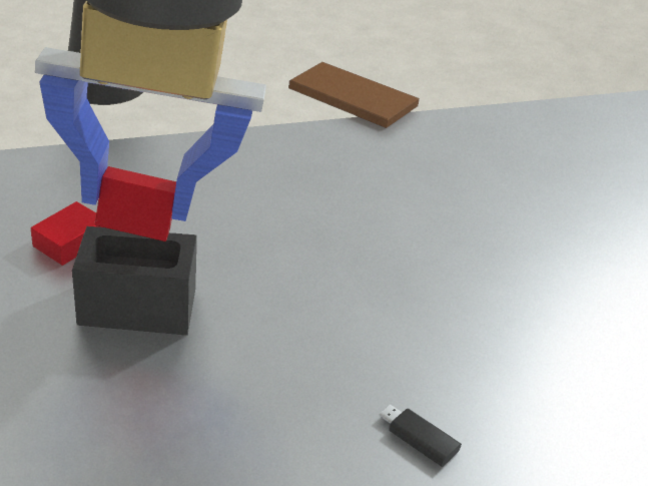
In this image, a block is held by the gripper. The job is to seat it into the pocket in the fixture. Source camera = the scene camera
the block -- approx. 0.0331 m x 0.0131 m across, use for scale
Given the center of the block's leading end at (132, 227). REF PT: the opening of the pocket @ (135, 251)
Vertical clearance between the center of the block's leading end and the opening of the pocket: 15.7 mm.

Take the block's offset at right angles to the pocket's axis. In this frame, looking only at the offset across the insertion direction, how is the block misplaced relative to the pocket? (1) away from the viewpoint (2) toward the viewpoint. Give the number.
2
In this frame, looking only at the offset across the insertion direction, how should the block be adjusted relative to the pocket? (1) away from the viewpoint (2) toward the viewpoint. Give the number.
1
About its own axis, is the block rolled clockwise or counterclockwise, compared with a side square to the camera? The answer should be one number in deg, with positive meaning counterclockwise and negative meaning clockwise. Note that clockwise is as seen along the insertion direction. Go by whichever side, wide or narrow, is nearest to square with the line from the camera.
-6
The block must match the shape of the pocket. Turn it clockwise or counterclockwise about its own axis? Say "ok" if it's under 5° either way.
ok
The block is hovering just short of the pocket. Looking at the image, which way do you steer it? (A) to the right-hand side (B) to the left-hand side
A
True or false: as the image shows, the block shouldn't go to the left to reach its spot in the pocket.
True
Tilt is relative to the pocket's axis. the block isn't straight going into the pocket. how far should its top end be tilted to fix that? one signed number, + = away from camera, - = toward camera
-9°
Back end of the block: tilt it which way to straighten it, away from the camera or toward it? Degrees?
Toward the camera, 9°
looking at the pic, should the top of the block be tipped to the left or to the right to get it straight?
left
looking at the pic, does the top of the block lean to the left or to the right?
right
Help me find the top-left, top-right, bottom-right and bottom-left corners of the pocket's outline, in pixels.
(97, 234), (182, 241), (176, 269), (88, 261)
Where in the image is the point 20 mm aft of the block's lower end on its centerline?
(139, 187)
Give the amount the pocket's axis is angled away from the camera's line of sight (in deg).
52°
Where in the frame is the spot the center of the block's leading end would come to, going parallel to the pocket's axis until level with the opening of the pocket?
(133, 254)
